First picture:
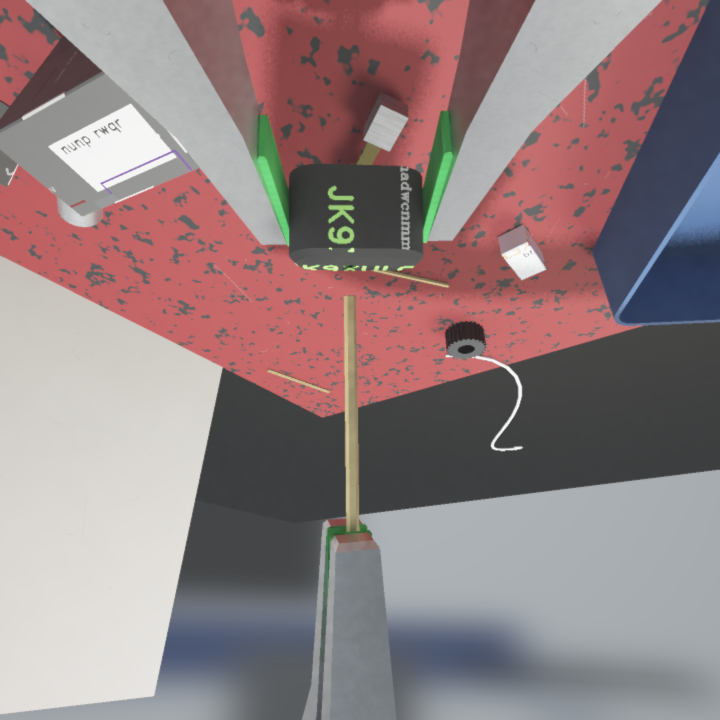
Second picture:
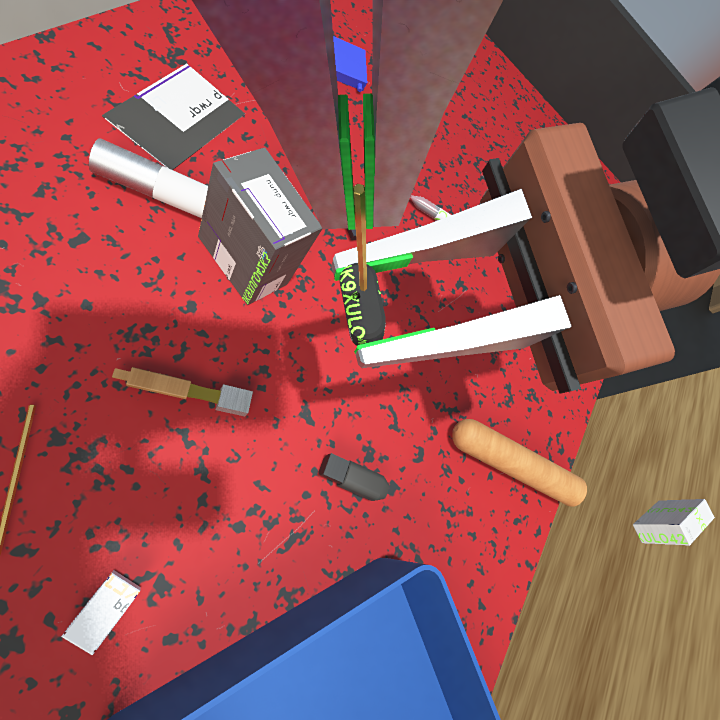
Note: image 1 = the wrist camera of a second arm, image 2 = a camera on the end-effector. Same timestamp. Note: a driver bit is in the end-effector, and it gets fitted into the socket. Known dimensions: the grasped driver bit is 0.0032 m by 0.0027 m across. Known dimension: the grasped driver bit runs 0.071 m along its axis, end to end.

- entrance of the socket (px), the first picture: (349, 266)
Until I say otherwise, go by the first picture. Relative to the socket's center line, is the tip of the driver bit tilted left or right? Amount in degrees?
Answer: 0°
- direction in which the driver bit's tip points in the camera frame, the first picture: [-0.01, -1.00, 0.04]
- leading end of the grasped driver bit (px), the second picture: (363, 287)
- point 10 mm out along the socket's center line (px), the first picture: (349, 305)
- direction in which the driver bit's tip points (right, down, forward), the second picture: [0.02, 0.17, 0.98]
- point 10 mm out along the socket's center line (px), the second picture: (355, 287)
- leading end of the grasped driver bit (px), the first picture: (350, 295)
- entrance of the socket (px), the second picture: (356, 295)
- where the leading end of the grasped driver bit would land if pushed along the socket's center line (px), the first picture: (349, 263)
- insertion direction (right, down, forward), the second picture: [0.02, 0.18, 0.98]
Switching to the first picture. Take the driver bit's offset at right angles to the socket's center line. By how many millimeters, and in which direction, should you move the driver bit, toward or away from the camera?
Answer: 3.2 mm away from the camera
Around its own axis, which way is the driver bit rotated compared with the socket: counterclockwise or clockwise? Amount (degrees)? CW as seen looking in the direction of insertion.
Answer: Unclear from this view: somewhere between 11° clockwise and 20° counterclockwise. I'd look again from closer, or from another side.
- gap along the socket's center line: 8.2 mm
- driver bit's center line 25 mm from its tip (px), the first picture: (351, 395)
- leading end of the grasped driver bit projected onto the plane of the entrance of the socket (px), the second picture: (363, 294)
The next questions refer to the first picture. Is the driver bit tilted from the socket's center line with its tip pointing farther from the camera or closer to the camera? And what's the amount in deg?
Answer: 0°
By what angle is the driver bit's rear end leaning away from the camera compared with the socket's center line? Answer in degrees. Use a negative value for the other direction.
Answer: 0
